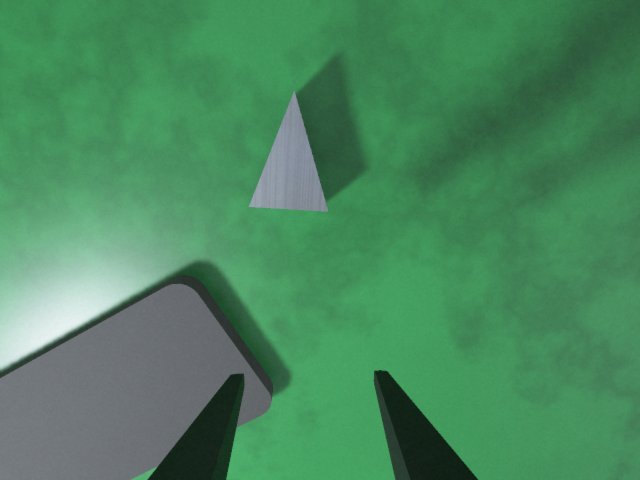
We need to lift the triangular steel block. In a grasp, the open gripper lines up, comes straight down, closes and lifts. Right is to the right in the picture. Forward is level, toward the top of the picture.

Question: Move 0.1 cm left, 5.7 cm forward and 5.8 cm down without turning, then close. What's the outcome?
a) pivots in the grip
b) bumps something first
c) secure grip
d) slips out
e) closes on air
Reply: c
